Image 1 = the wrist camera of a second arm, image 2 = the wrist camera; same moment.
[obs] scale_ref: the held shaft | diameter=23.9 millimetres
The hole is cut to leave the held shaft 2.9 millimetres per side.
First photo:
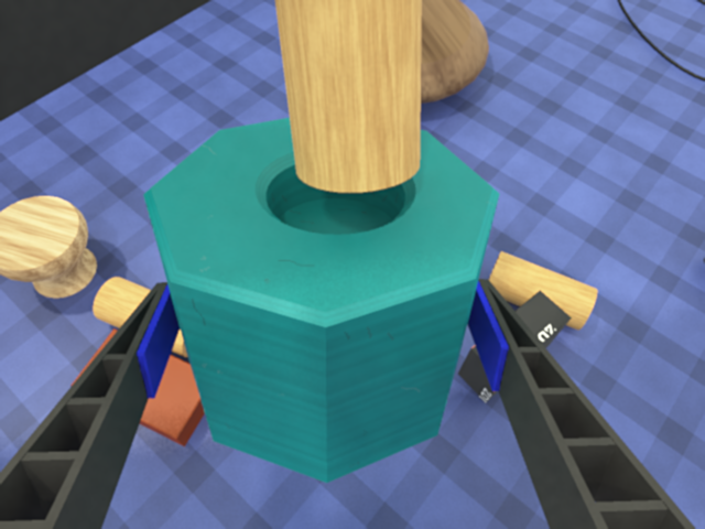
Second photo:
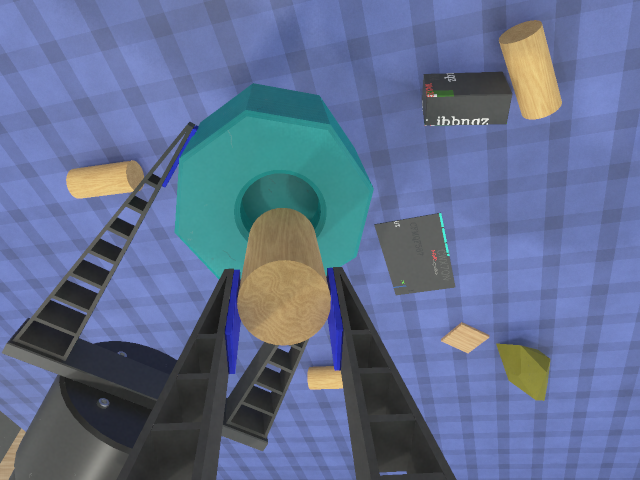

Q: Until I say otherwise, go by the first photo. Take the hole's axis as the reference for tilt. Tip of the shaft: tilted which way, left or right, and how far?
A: 5° to the right
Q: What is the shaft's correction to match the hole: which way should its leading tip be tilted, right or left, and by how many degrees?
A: Left, 5 degrees
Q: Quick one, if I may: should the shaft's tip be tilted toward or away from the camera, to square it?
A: Away
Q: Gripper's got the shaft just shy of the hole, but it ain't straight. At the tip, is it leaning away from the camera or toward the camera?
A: Toward
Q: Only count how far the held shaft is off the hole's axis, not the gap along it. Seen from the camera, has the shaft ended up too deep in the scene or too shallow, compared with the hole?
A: Too shallow
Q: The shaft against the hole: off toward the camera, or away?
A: toward the camera
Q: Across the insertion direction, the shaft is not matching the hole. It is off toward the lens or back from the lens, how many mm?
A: Toward the lens, 5.2 mm.
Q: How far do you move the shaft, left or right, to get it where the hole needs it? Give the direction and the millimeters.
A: 4.3 mm left
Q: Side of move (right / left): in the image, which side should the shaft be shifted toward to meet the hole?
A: Left
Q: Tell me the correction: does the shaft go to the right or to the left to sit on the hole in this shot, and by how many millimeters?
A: To the left, 4.3 millimeters
